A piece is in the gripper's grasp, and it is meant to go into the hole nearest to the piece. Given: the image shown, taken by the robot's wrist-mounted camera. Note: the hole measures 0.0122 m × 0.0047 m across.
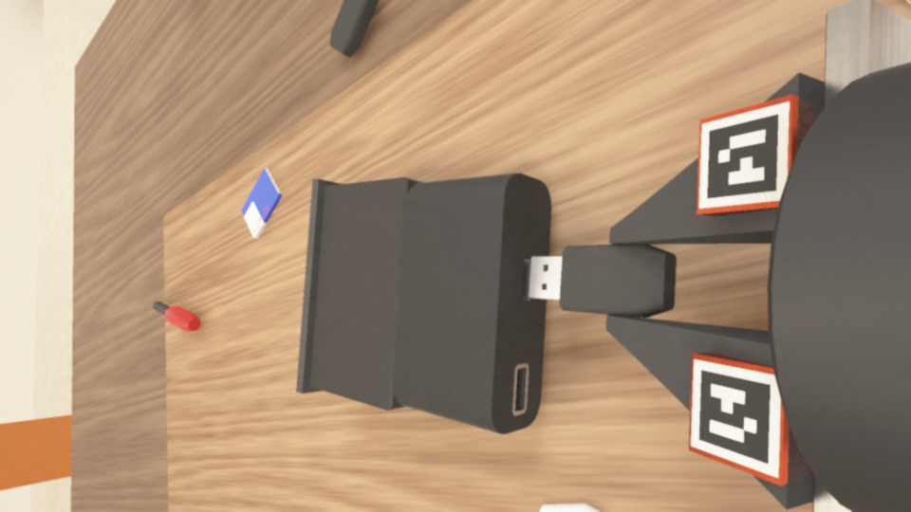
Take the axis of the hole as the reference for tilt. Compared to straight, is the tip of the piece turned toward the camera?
No
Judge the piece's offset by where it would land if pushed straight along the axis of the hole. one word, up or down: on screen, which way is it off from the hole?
up
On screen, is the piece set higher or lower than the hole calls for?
higher
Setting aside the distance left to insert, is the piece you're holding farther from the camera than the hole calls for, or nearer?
Nearer
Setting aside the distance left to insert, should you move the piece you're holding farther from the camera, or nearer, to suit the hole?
Farther
